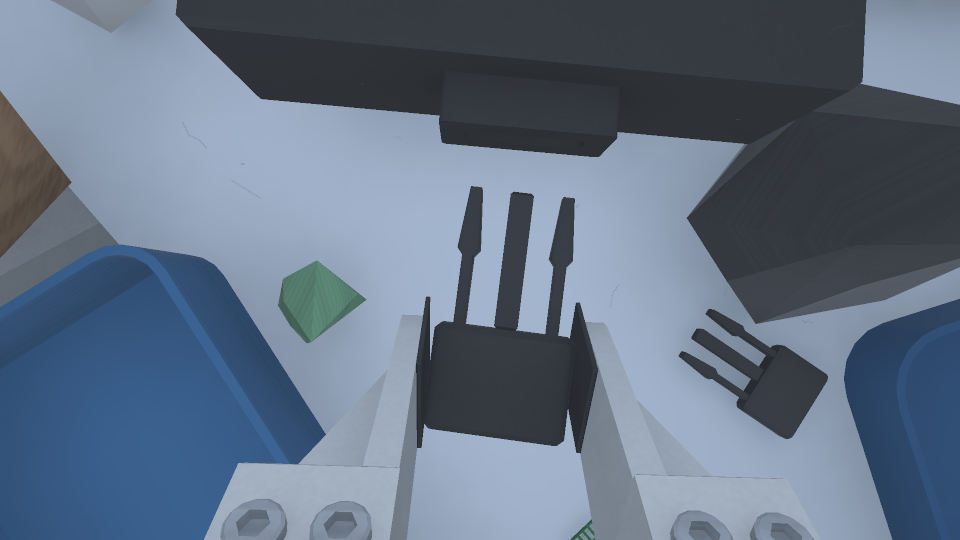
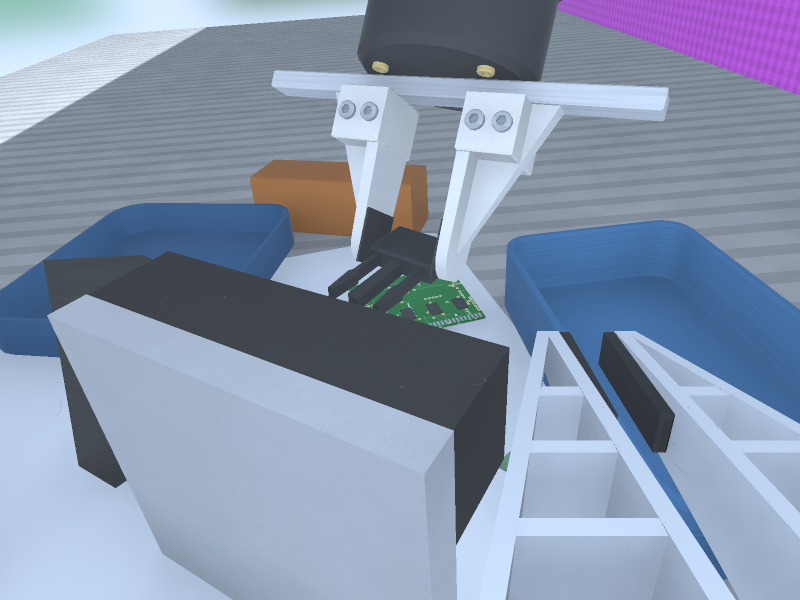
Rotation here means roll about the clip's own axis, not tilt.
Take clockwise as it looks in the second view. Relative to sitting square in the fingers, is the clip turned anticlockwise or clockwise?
Clockwise
